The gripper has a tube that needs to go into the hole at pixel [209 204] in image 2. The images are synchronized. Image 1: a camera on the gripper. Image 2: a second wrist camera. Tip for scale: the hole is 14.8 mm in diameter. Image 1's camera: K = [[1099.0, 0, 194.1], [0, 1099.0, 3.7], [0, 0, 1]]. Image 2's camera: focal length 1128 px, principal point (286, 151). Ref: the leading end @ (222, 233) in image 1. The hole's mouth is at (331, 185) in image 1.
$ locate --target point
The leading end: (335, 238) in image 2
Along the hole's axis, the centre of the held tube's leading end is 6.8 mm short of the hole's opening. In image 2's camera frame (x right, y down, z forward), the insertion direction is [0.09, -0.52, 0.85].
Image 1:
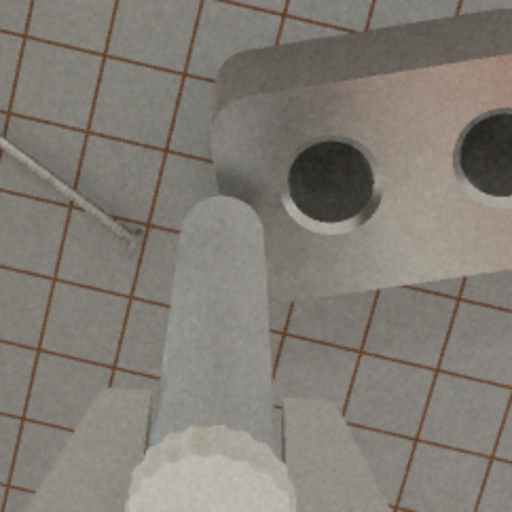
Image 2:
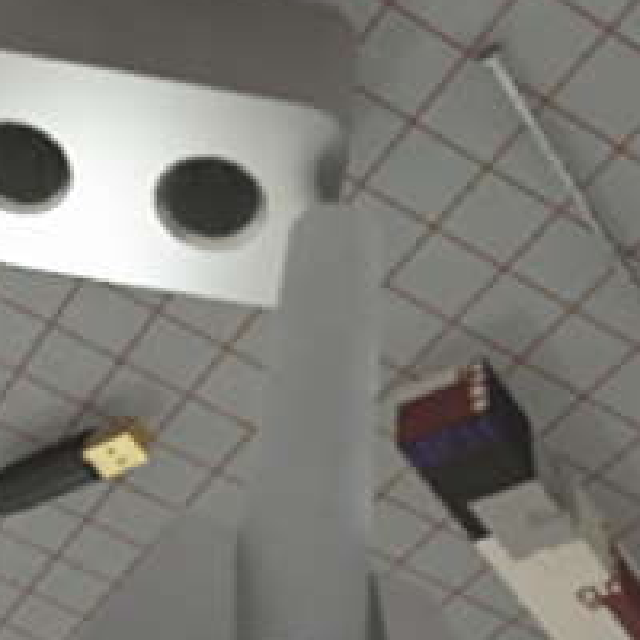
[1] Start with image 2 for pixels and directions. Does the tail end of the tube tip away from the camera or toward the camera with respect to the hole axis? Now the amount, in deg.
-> 0°
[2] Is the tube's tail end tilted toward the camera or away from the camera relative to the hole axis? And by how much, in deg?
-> 0°
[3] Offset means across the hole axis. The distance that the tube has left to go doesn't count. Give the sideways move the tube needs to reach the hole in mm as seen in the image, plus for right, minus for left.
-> -19 mm
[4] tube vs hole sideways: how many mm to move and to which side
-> 19 mm, left
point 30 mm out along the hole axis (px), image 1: (348, 256)
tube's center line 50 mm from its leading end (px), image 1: (215, 391)
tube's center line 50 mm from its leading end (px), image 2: (307, 513)
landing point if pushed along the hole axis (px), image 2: (338, 211)
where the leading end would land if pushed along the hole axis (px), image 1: (222, 218)
